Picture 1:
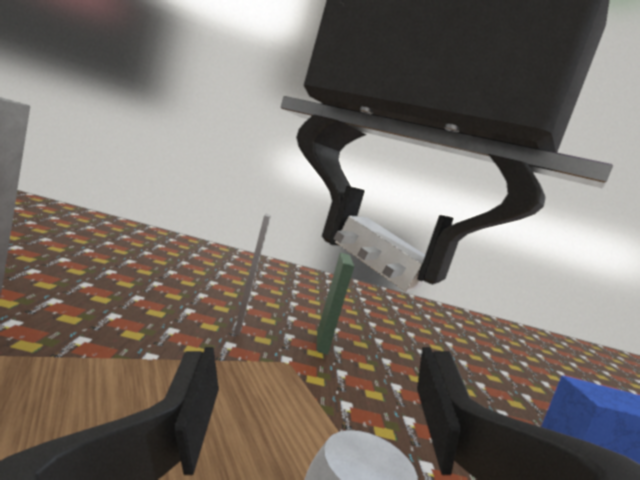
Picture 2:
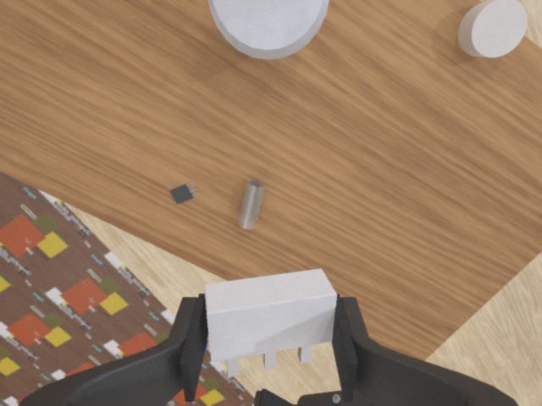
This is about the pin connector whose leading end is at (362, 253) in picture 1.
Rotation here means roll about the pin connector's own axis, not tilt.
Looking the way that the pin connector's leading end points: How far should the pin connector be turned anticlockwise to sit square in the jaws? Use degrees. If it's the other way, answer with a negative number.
-13
